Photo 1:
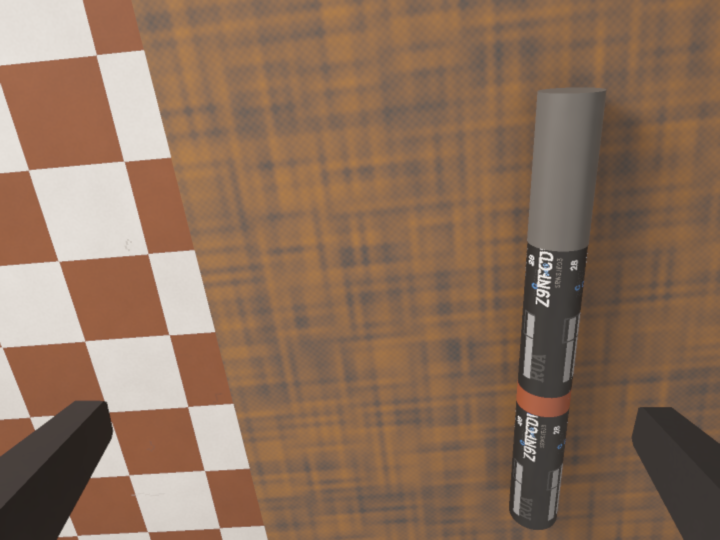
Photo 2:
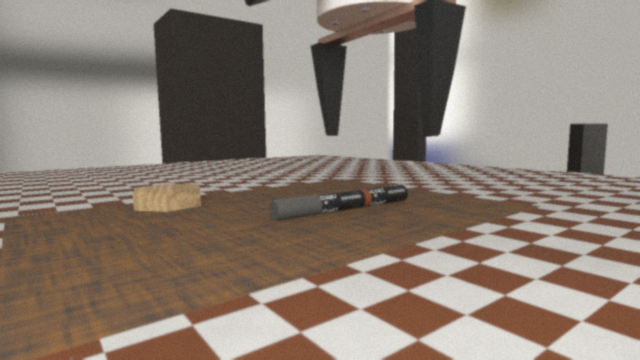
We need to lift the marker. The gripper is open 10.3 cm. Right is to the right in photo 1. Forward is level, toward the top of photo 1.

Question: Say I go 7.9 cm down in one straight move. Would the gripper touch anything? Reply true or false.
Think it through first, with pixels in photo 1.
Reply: Path of the gripper's tip: (370, 419) to (371, 267)
Height above the table: 6.5 cm to -1.4 cm
After 4.9 cm, a finger hits the marker at (561, 297).
Answer: true
